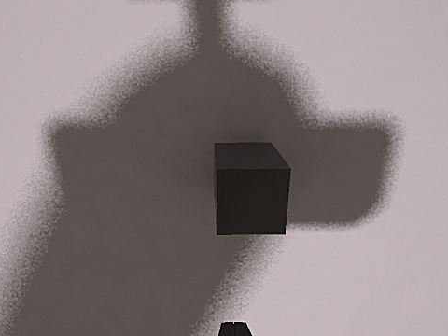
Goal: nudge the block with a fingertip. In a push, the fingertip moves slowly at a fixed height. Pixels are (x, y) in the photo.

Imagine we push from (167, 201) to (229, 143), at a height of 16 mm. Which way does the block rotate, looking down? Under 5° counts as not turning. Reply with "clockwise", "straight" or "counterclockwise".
clockwise
